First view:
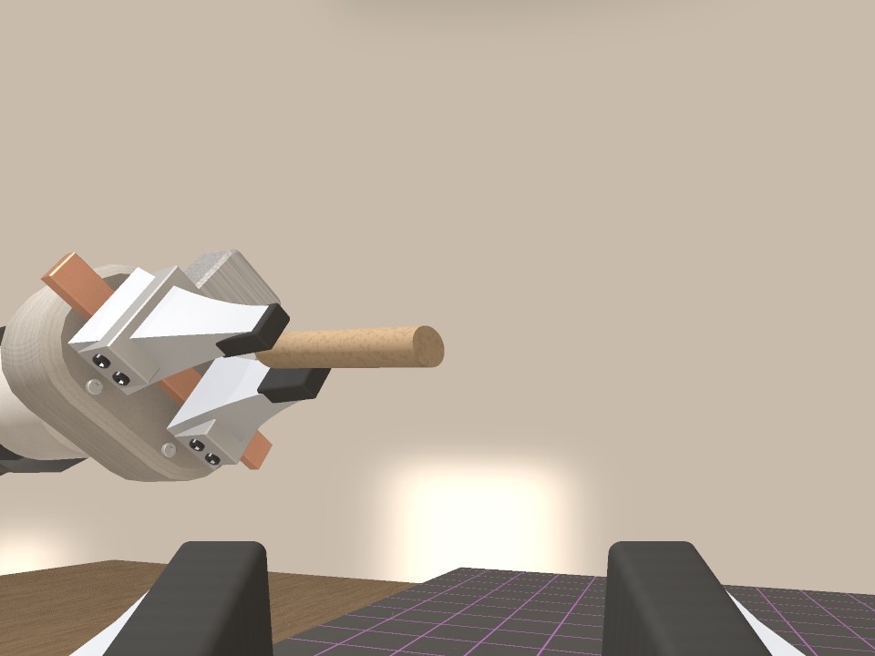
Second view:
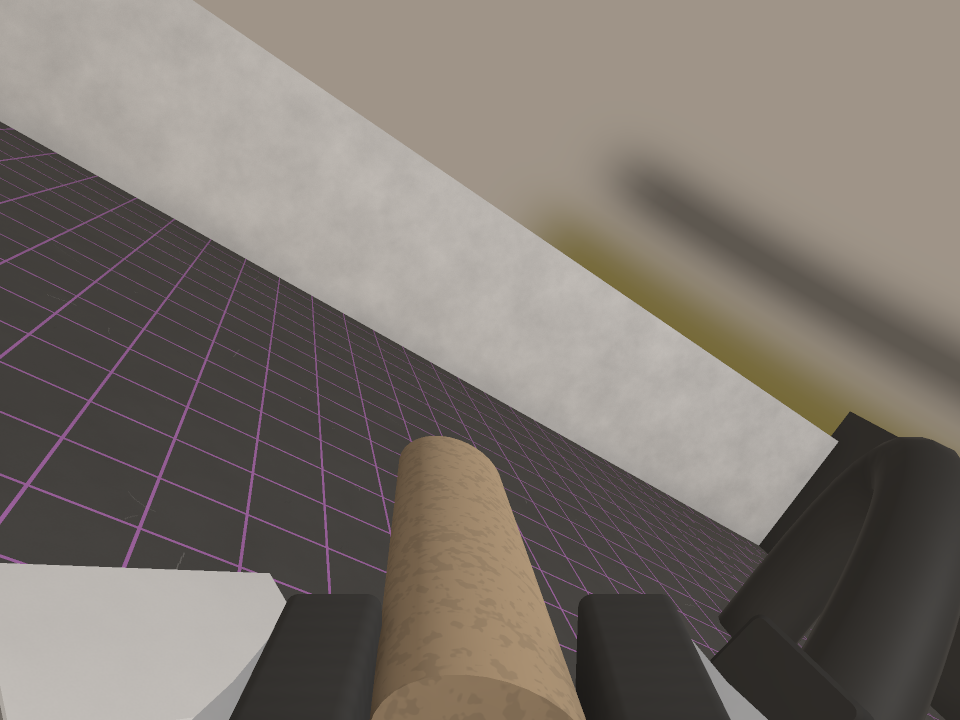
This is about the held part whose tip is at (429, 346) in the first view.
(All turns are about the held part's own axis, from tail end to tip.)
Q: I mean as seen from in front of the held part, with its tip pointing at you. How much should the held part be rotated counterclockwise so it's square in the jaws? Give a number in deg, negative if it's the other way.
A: -28
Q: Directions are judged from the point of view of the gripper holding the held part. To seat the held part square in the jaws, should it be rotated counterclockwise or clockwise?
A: Counterclockwise
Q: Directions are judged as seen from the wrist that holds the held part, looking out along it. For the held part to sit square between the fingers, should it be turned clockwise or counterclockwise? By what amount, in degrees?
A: Counterclockwise, 28°
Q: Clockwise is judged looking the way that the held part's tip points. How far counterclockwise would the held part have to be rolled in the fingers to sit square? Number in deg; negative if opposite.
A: 28
